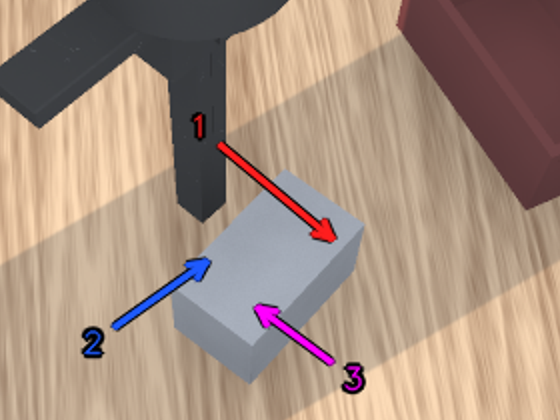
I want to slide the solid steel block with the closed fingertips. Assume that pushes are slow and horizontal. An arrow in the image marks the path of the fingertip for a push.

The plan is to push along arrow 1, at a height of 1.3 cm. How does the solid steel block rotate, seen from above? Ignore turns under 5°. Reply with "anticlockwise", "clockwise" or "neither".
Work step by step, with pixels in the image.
The push goes from (220, 145) to (331, 237).
In the image, it goes mostly right.
The center of mass is at (267, 277).
The push's line passes above the center of mass.
Pushing right, above the center of mass, turns it clockwise.
Answer: clockwise
